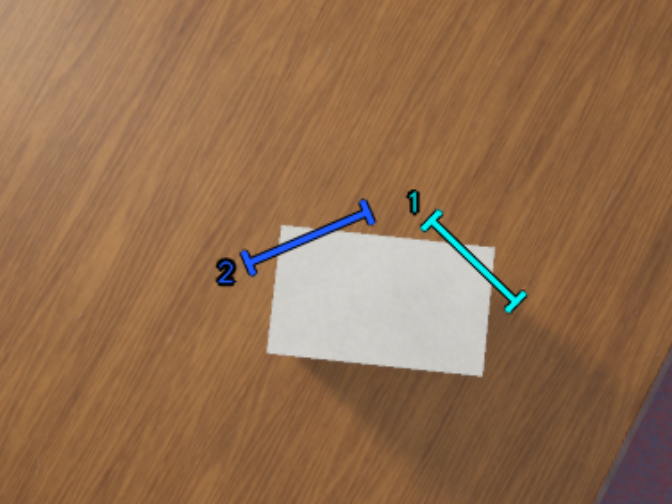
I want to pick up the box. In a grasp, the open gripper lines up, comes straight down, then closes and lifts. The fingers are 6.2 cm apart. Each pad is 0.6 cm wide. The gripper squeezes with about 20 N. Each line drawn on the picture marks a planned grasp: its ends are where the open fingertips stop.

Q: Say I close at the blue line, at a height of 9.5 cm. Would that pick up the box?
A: No.
